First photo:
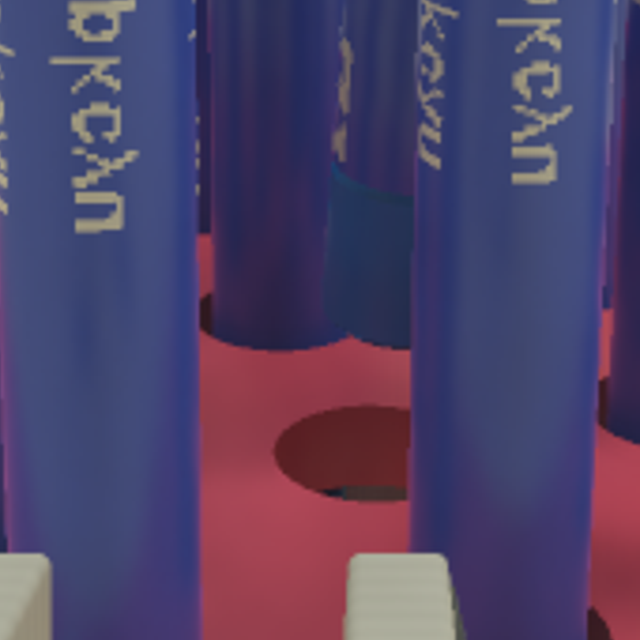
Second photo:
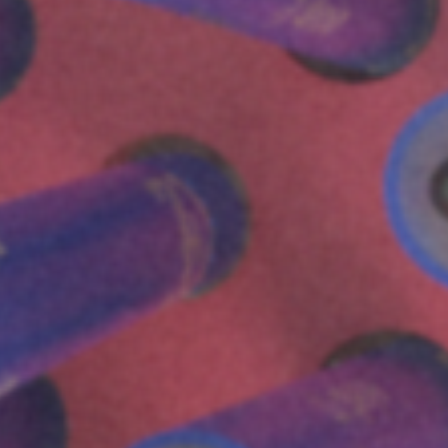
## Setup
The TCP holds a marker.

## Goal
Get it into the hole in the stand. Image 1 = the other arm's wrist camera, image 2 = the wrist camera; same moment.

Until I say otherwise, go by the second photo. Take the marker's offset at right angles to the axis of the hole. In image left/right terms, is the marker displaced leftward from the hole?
No

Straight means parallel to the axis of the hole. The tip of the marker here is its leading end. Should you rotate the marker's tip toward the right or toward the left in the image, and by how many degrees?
Toward the left, 2°

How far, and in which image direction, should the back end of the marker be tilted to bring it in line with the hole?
2° to the right

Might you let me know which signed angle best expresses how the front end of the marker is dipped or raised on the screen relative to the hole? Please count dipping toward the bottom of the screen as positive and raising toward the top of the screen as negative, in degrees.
-5°
